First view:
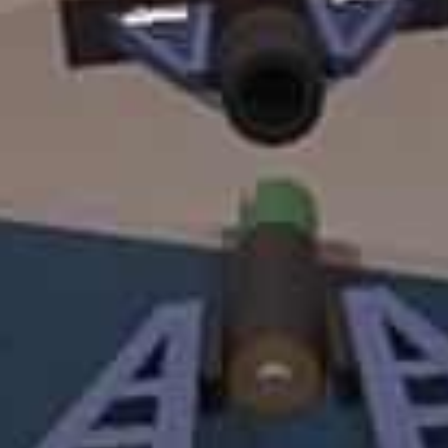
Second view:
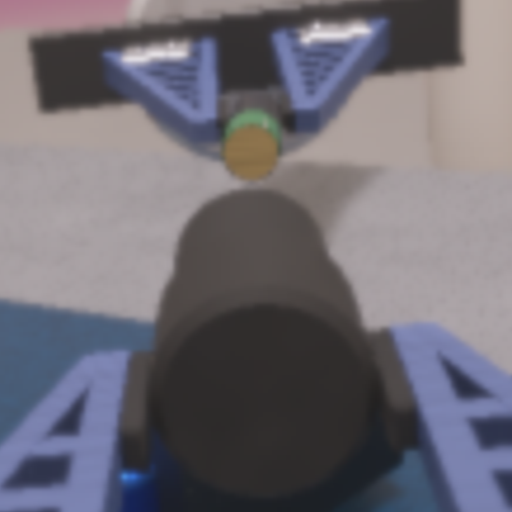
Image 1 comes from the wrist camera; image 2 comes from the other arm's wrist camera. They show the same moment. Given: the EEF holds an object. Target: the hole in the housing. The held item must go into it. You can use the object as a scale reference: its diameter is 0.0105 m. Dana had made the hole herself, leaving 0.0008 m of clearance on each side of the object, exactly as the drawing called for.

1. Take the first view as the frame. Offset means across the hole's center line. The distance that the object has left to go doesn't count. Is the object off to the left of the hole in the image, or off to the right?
It's off to the left.

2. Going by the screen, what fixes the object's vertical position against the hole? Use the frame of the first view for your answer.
Bring it higher

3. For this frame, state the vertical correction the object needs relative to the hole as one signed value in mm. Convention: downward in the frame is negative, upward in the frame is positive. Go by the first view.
+2.0 mm

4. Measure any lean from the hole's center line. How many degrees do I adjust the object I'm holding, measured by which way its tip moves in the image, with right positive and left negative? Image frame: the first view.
-2°

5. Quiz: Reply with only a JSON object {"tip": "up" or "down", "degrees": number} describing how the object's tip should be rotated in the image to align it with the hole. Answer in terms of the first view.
{"tip": "down", "degrees": 5}

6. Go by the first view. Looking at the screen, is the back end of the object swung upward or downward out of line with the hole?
downward

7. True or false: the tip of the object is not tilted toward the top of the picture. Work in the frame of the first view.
False
